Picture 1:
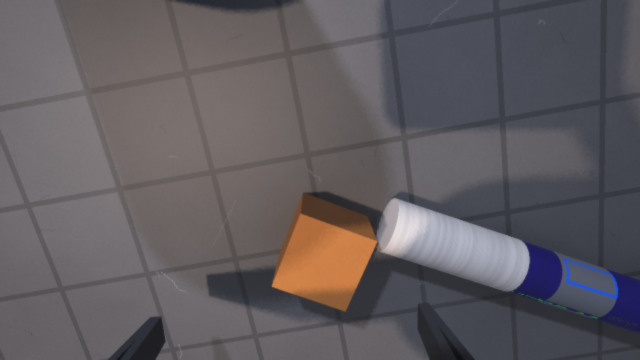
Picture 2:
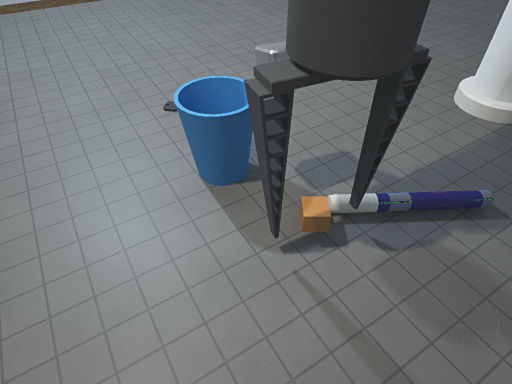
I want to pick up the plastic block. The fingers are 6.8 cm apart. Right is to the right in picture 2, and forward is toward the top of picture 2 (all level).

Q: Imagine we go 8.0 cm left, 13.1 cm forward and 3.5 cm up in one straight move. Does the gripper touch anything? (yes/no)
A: yes
